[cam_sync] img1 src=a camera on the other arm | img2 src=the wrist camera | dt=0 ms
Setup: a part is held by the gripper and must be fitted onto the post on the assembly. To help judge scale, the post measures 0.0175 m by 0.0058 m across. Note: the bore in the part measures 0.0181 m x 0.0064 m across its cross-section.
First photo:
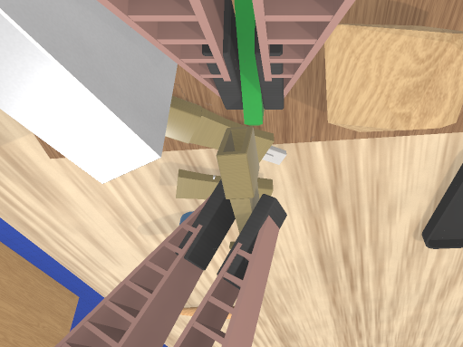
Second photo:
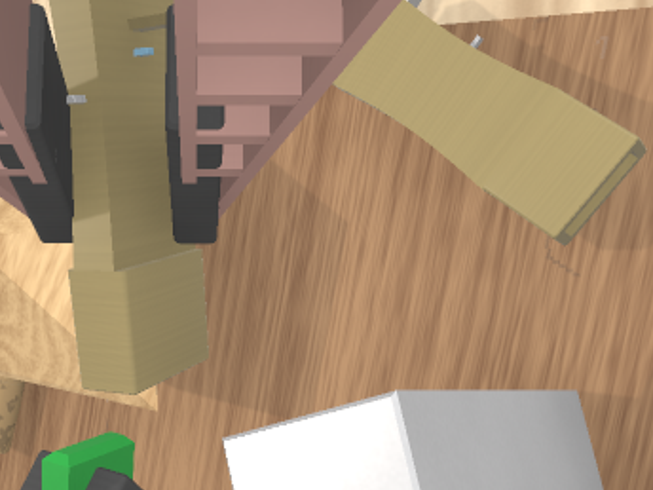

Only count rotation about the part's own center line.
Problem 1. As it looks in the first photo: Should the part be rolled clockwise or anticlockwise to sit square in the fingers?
Clockwise
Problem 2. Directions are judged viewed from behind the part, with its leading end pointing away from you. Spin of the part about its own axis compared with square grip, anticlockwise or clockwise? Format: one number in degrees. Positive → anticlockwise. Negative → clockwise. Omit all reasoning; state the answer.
-31
